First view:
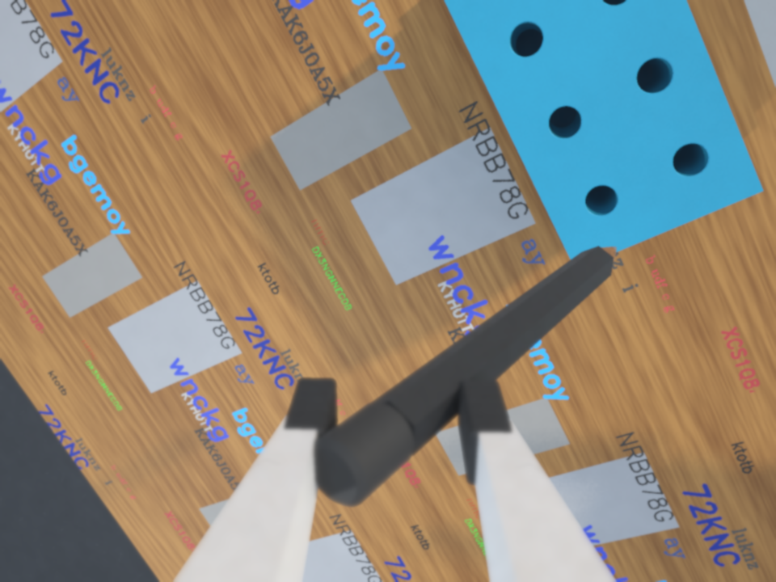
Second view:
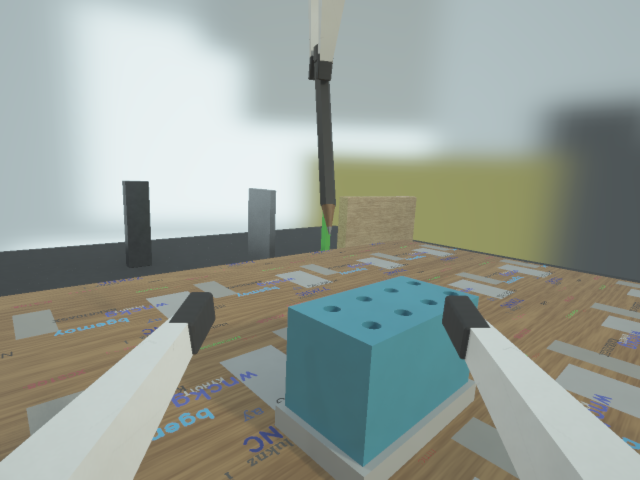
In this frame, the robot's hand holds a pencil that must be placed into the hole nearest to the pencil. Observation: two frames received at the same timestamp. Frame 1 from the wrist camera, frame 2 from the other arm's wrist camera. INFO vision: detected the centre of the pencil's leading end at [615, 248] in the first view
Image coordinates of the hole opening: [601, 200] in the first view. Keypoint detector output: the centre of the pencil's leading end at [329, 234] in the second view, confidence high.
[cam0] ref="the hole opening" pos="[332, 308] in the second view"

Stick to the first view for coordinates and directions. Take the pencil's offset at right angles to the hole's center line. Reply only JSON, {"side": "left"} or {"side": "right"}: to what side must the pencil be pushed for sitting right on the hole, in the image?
{"side": "left"}

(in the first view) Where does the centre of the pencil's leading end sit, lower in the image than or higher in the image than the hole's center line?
Lower

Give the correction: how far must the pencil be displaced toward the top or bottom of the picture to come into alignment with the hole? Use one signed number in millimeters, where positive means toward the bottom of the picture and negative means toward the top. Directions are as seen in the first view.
-4 mm

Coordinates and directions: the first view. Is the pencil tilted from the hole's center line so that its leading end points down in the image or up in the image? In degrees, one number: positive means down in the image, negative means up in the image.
0

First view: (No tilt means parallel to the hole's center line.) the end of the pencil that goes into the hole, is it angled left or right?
right

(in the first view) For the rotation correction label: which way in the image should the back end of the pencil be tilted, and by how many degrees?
Right, 21°

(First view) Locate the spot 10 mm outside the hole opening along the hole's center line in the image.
[603, 206]

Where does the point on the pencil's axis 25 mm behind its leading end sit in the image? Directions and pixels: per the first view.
[588, 269]

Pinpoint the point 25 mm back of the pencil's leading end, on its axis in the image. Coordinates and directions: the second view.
[327, 196]

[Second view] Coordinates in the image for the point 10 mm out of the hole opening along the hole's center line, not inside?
[332, 293]

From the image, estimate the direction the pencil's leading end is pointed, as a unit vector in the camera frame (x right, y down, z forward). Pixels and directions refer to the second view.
[0.04, 0.98, -0.19]

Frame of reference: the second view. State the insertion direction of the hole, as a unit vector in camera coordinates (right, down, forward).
[-0.04, 0.98, 0.17]

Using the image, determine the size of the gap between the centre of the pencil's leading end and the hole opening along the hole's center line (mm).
49

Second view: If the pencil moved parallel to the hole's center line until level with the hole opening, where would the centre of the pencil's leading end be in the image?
[325, 309]

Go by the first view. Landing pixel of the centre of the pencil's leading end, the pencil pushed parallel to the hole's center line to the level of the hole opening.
[601, 212]

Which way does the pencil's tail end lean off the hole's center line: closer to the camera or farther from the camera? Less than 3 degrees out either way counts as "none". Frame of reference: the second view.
Farther

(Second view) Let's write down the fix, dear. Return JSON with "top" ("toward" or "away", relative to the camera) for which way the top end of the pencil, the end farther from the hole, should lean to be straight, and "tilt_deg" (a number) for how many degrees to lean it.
{"top": "toward", "tilt_deg": 21}
